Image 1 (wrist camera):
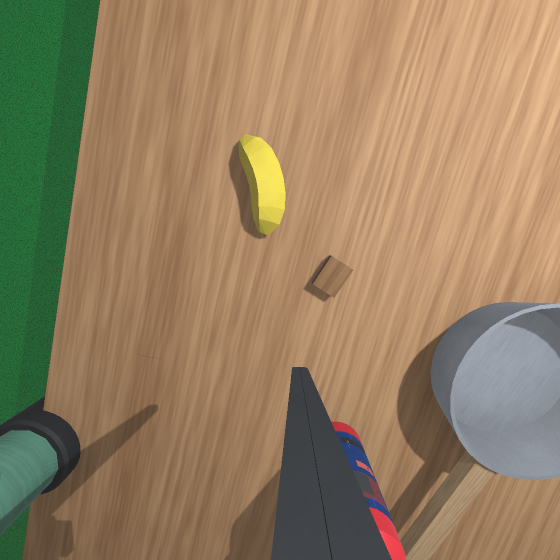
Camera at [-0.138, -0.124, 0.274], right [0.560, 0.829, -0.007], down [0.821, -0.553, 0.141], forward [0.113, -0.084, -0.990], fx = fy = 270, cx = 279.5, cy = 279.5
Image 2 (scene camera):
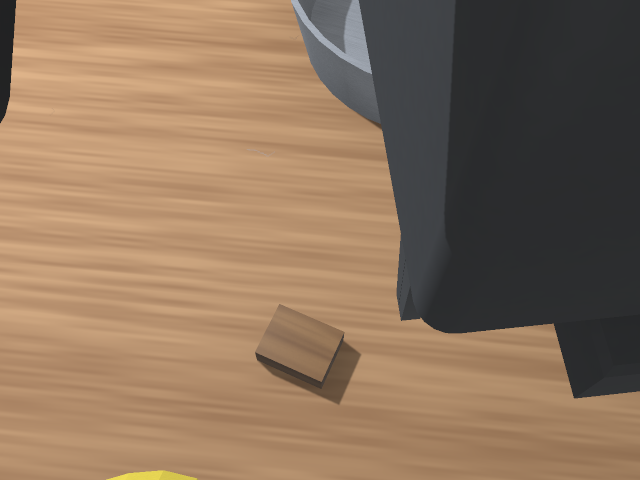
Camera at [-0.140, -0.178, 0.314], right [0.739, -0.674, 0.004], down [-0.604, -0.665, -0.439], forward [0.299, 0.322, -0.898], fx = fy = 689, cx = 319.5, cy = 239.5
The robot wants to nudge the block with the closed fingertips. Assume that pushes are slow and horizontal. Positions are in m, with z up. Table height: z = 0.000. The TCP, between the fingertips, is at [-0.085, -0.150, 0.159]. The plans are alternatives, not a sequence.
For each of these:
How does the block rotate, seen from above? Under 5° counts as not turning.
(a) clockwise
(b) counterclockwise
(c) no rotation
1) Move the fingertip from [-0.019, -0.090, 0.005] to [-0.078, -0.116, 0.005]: a
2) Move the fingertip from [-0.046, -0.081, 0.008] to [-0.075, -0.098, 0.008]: c
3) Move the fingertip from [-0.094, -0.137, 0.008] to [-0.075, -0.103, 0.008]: b
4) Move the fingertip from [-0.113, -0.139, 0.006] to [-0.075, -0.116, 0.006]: b
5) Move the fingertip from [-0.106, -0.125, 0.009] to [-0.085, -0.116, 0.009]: b
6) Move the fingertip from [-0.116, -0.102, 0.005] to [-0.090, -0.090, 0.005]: a
